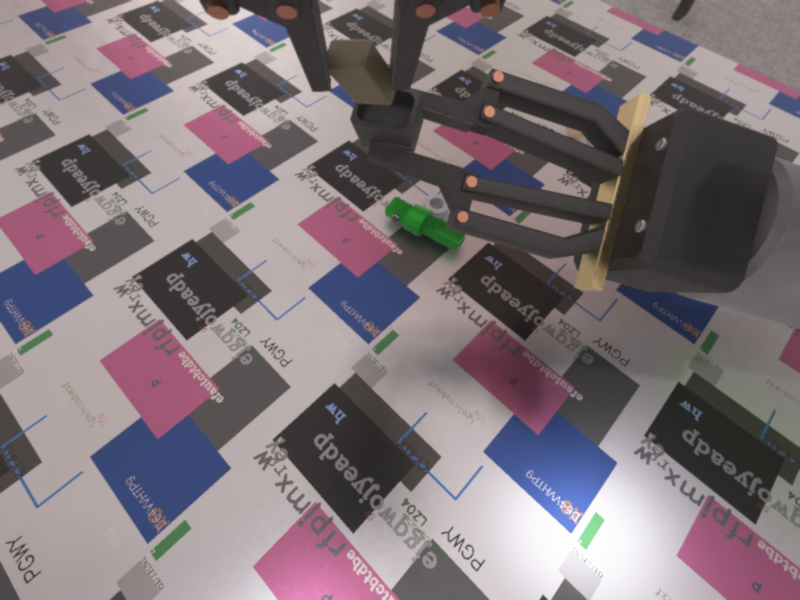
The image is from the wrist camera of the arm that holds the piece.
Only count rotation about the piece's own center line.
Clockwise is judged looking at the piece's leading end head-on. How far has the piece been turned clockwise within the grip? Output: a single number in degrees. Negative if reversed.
-21
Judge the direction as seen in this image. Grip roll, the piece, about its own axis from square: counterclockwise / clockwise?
Clockwise
